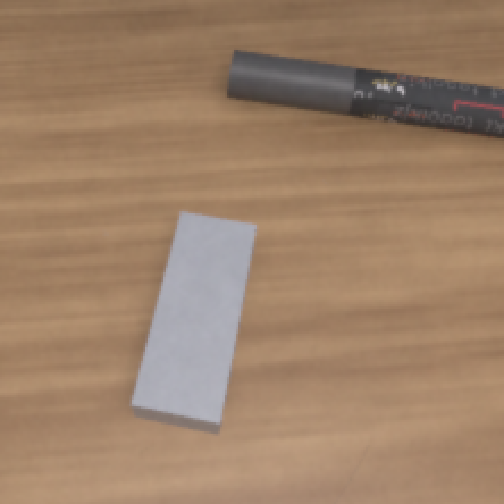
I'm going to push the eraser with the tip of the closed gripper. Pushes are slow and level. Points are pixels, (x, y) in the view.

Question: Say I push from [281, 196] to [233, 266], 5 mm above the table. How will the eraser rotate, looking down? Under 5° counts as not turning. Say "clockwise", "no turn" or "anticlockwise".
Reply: no turn
